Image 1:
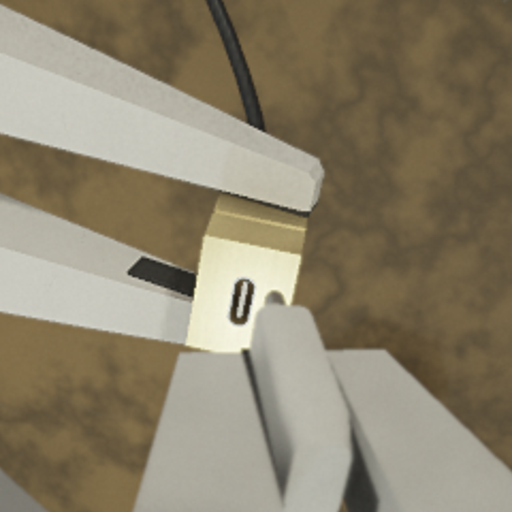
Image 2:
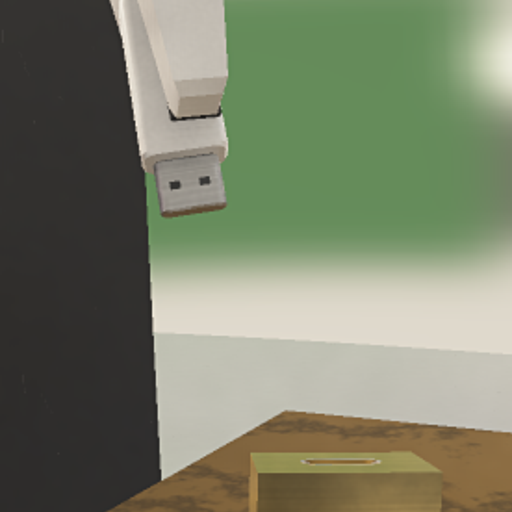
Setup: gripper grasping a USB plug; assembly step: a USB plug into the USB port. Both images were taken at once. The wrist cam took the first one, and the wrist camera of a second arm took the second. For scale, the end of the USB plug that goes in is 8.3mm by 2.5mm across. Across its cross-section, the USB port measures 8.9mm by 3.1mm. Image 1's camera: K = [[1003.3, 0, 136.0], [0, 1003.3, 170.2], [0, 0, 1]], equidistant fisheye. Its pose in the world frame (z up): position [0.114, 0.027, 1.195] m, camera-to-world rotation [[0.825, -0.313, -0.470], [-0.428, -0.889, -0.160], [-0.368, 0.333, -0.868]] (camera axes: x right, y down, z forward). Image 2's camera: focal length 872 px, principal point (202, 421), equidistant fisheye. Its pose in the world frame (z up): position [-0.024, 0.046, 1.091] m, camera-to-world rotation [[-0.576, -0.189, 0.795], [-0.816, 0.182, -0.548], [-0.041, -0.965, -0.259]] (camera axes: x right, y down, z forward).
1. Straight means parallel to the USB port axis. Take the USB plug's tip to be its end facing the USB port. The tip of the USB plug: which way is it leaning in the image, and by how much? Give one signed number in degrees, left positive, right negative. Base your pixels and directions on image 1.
12°
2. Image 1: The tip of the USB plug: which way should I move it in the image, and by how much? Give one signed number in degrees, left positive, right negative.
-12°
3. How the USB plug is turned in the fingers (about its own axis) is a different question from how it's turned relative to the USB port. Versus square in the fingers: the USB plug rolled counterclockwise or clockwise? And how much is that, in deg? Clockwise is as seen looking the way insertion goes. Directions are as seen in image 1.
clockwise, 6°
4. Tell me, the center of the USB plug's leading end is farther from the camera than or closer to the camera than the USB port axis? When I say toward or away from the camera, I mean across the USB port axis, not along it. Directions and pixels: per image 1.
closer
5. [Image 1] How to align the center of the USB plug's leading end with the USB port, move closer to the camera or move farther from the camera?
farther
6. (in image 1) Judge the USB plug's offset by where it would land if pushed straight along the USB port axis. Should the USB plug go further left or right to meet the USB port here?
left
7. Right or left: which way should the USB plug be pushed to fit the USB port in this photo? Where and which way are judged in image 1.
It should be pushed to the left.
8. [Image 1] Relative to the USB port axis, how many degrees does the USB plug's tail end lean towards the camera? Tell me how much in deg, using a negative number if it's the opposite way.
10
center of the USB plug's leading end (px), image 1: (270, 319)
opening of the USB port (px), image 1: (241, 302)
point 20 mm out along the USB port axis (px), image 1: (221, 374)
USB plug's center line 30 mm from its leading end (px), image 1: (307, 450)
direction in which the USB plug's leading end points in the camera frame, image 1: [0.00, -0.29, 0.96]
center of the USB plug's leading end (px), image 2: (194, 211)
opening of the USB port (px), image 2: (341, 461)
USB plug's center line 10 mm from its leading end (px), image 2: (181, 138)
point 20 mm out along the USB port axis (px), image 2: (343, 293)
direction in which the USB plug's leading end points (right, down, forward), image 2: [0.16, 0.98, -0.10]
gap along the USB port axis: 30 mm
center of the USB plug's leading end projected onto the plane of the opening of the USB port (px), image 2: (194, 455)
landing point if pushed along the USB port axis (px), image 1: (293, 212)
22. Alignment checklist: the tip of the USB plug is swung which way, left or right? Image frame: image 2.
right
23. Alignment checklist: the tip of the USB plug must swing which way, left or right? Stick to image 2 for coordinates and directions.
left
